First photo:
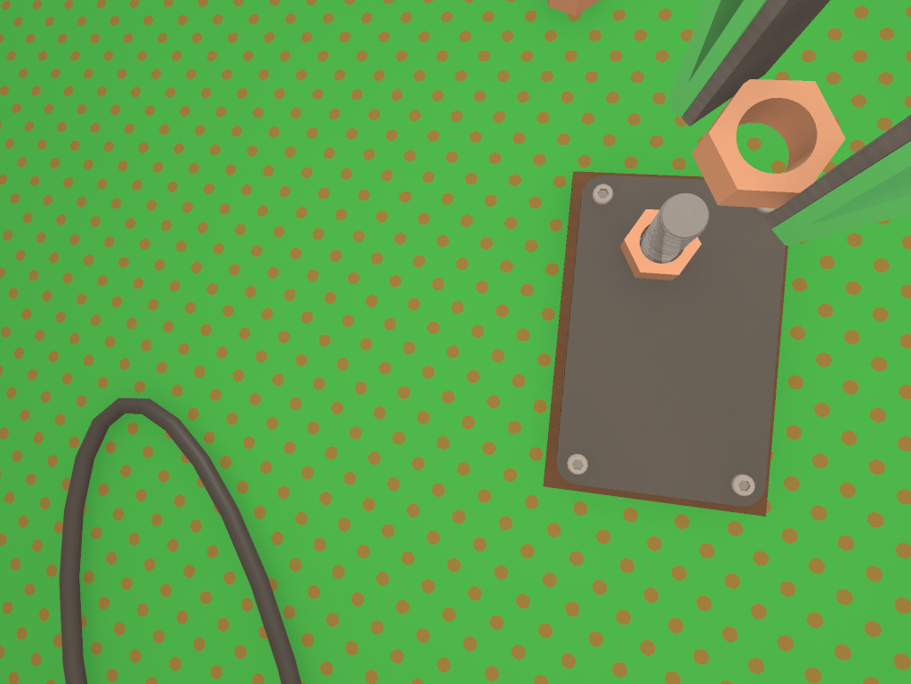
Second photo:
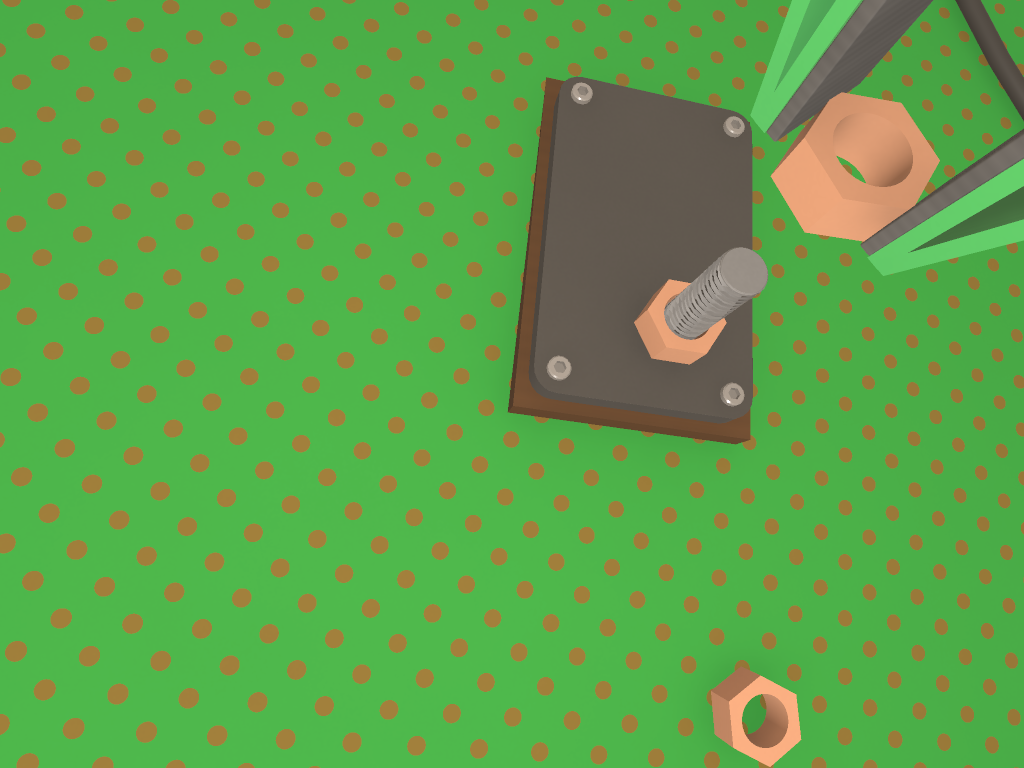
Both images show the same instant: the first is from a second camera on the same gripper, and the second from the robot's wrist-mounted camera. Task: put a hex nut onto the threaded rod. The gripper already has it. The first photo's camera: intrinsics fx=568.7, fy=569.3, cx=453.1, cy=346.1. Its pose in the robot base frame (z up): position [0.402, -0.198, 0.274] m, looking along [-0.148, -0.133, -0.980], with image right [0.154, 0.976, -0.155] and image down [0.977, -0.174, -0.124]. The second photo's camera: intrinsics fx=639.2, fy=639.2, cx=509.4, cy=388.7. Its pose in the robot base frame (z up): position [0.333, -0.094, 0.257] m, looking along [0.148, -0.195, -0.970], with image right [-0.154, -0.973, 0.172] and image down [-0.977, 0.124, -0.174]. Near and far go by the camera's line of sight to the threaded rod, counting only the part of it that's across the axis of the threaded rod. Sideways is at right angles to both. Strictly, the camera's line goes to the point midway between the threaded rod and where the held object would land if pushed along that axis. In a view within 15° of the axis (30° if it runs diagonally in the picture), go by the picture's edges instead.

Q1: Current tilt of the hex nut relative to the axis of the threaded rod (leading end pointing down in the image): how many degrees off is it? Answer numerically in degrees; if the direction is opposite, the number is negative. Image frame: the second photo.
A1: 3
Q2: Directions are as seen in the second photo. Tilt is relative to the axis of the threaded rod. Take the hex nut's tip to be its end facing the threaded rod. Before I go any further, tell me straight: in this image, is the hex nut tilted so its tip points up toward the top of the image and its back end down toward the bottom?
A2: No
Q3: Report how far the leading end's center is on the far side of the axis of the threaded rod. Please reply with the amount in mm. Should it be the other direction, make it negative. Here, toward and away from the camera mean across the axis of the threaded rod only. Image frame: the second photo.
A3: -3
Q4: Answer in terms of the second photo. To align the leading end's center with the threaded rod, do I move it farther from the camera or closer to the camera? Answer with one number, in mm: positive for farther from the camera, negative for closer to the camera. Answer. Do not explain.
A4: 3
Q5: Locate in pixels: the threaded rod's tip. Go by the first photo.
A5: (685, 215)
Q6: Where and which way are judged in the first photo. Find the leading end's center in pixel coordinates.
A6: (751, 157)
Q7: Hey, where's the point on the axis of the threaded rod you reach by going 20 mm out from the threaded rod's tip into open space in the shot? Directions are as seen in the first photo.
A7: (712, 183)
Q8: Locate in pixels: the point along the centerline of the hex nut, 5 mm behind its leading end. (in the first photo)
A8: (765, 145)
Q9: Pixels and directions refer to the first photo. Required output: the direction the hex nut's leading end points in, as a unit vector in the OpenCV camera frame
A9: [0.11, 0.03, 0.99]
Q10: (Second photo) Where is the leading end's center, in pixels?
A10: (832, 187)
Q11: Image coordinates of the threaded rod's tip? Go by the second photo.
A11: (745, 270)
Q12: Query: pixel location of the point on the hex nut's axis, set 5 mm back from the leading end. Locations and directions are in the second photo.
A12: (855, 165)
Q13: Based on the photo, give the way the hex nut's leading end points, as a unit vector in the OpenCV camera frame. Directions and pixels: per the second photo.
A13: [-0.13, 0.27, 0.95]
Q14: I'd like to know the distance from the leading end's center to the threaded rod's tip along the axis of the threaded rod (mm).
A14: 29 mm
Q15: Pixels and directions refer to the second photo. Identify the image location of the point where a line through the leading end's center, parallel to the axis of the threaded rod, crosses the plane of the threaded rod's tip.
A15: (727, 273)
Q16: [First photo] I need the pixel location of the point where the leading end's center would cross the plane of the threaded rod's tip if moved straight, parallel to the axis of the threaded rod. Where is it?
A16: (702, 209)
